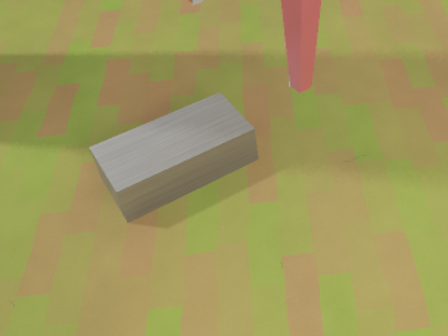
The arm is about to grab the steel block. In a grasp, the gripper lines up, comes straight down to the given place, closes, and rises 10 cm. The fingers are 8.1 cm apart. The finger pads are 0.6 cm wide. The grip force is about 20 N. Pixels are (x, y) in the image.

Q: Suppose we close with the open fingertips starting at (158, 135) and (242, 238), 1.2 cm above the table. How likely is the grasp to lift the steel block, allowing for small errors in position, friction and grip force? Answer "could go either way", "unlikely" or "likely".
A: could go either way
